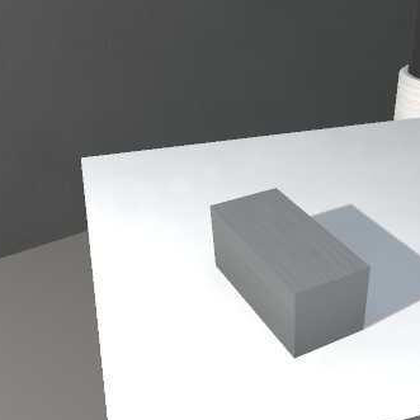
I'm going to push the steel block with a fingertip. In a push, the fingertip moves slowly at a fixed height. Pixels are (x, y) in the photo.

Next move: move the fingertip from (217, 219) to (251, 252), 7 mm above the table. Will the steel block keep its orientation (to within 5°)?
Yes
